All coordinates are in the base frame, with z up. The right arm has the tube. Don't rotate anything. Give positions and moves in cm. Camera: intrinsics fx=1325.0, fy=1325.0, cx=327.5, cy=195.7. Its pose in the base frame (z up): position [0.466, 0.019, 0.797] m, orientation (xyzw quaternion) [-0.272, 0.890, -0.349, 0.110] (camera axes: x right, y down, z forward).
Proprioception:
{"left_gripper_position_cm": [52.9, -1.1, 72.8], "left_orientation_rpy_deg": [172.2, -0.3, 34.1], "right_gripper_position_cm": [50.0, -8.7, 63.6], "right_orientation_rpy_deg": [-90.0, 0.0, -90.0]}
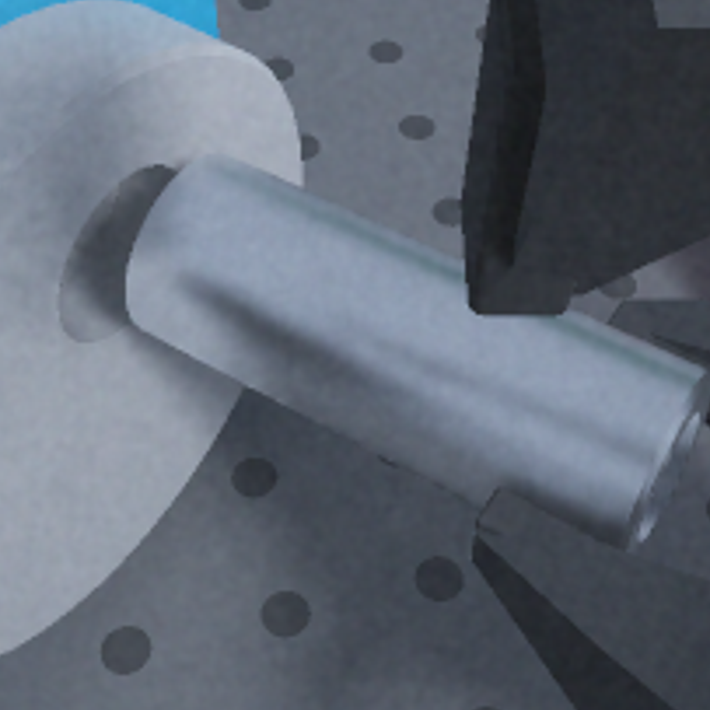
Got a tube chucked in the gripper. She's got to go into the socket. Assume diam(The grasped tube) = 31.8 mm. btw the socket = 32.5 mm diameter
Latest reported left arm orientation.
[172.2, -0.3, 34.1]
